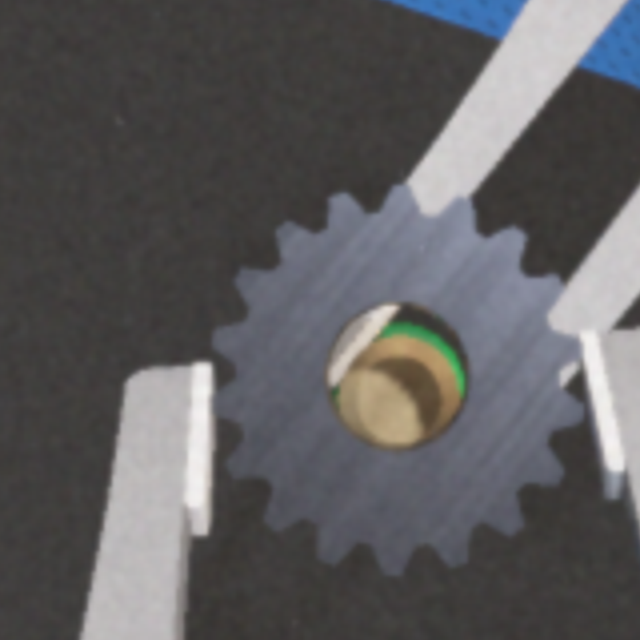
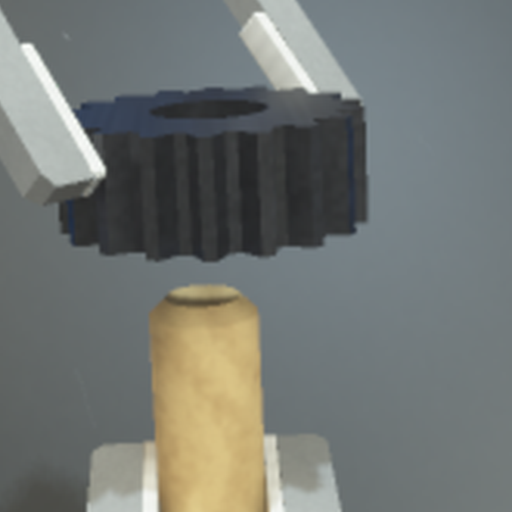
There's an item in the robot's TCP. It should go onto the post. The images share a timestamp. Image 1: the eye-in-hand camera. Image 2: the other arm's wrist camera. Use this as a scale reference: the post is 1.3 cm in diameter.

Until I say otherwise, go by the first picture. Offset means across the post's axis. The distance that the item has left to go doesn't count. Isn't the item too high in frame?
Yes
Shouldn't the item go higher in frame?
No
